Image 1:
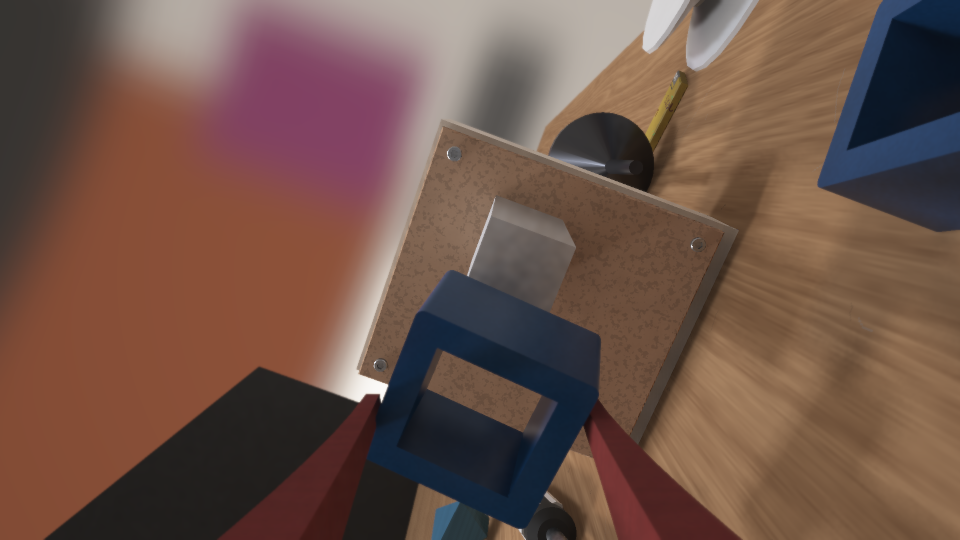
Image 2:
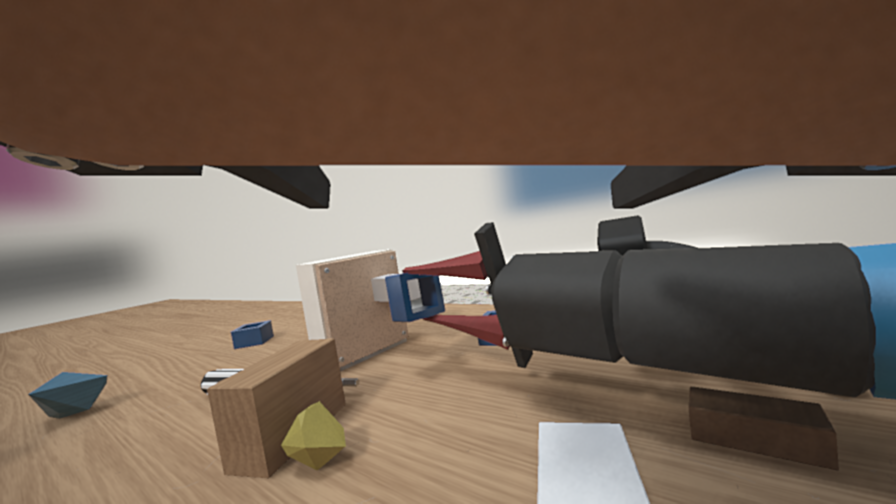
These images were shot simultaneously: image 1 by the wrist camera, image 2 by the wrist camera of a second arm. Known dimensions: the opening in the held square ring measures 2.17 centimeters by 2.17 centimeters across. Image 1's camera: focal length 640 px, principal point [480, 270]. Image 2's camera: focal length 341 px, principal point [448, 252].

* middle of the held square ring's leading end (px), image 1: [494, 368]
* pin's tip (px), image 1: [517, 273]
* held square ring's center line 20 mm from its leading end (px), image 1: [474, 424]
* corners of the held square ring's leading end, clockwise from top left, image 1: [448, 266], [604, 336], [536, 462], [395, 398]
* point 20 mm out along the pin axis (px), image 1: [518, 298]
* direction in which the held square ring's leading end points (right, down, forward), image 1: [0.19, -0.33, 0.92]
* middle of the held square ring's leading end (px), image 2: [407, 294]
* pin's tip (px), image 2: [411, 287]
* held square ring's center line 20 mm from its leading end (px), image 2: [423, 293]
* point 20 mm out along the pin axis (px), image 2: [429, 287]
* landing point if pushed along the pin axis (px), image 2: [395, 294]
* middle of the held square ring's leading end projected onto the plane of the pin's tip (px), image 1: [496, 345]

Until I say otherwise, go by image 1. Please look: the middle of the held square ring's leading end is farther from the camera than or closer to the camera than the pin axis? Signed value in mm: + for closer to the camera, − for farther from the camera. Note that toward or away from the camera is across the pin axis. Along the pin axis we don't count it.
-16.5

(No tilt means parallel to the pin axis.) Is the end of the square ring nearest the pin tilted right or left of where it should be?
right

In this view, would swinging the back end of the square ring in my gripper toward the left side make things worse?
Yes

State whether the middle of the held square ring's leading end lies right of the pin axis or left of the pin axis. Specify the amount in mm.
left, 4.1 mm

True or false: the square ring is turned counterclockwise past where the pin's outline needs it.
False

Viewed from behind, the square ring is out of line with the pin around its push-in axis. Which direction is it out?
Clockwise

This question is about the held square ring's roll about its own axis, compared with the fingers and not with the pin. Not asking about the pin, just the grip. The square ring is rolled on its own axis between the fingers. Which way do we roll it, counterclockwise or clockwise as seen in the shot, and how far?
Counterclockwise, 22°

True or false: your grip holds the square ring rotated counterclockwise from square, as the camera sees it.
False

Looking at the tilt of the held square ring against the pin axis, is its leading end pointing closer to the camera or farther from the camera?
closer

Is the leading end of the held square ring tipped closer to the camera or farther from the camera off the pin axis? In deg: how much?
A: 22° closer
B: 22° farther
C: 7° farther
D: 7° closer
D

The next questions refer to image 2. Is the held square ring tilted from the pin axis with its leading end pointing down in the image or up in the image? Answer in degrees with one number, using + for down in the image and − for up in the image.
3

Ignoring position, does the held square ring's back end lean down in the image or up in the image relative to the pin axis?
up

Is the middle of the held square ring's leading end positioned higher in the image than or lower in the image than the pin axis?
lower

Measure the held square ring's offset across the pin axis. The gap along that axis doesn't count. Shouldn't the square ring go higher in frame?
Yes
